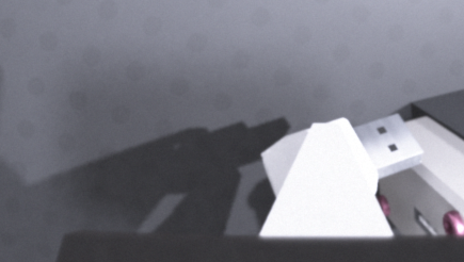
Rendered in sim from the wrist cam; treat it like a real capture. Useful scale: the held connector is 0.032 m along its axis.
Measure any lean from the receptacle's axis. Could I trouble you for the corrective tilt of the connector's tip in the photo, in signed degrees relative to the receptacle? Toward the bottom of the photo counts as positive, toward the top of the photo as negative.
+2.5°
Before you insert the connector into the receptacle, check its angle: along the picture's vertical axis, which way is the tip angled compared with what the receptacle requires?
Up
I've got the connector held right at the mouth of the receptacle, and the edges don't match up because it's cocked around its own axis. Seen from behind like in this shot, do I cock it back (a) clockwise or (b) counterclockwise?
b
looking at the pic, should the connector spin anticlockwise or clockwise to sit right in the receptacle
anticlockwise
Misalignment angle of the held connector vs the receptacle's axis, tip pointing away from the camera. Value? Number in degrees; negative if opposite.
-1.0
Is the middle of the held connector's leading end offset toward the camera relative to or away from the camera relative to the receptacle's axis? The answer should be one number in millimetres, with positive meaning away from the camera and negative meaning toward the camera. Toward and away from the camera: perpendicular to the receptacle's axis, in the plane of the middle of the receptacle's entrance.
-11.3
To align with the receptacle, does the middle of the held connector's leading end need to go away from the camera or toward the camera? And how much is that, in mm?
away, 11.3 mm
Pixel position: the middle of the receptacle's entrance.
[425, 225]
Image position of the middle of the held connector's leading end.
[409, 137]
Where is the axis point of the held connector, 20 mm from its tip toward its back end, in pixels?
[325, 166]
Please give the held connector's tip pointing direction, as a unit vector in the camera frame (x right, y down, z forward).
[0.93, -0.32, 0.19]
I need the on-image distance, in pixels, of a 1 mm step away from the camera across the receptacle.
1.6
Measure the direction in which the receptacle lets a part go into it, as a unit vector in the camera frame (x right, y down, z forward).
[0.94, -0.28, 0.20]
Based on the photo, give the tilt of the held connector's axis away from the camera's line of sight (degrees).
67.3°
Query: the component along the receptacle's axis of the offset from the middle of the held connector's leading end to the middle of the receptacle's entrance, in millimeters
1.8 mm
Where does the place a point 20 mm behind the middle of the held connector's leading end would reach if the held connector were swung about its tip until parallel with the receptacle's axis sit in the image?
[324, 162]
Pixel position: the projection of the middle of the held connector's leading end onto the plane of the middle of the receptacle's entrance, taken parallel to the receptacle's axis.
[416, 135]
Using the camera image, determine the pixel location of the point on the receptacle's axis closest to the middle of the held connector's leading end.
[419, 227]
